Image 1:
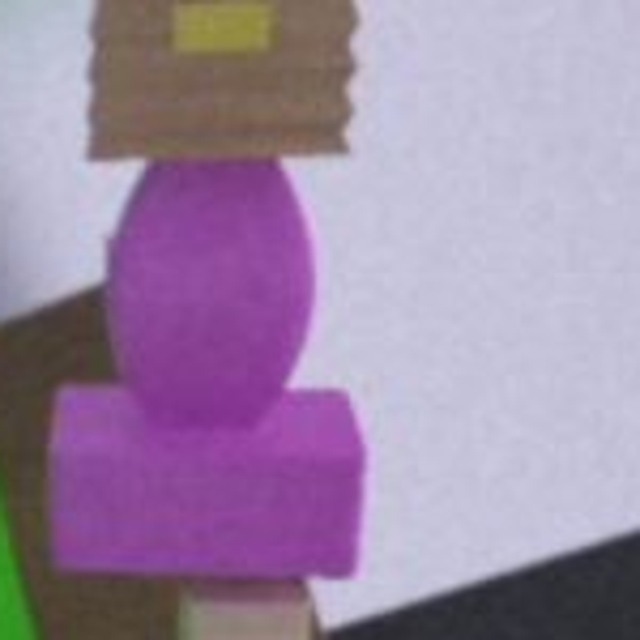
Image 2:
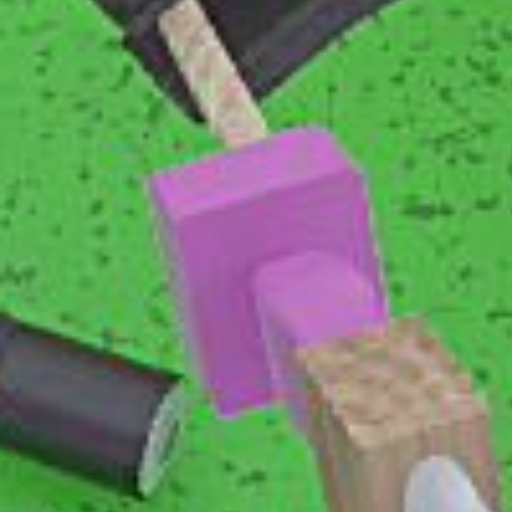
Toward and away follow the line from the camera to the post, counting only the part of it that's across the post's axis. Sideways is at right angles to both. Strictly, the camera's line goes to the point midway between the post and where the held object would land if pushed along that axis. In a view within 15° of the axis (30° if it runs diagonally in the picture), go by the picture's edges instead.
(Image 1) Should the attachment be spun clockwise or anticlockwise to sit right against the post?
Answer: anticlockwise
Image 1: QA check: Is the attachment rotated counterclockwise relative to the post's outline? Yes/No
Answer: No
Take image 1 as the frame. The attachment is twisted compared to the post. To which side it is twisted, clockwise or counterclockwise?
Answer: Clockwise
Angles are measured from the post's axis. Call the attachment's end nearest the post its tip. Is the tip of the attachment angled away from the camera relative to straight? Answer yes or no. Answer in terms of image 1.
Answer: yes
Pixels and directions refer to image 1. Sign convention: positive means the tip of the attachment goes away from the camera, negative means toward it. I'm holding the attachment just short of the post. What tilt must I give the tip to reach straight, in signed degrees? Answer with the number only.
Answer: -5
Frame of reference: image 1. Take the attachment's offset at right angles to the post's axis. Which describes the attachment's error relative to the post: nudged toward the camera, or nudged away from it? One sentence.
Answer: It's nudged away from the camera.
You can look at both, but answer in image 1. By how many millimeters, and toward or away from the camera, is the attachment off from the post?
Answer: 2.6 mm away from the camera.
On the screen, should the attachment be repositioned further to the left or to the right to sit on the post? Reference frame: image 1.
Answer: It should be repositioned further to the right.
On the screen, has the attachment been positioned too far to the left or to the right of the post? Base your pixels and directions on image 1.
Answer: It has been positioned too far to the left.
